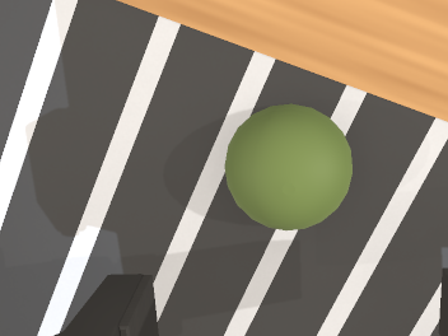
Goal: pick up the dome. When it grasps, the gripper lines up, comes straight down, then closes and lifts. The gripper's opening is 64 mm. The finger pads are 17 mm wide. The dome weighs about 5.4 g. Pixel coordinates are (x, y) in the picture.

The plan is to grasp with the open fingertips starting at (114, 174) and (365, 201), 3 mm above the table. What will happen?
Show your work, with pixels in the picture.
Way in: clear.
The fingers overlap it by 13 mm from their tips.
Width at the pads: 31 mm
Once gripped, the pads press on it about 15° from head-on.
Weight: about 5.4 g
Center of mass: (288, 174), 6 mm horizontally from the middle of where it's gripped
The pads can hold that.
Answer: It's held firmly, and lifts cleanly.
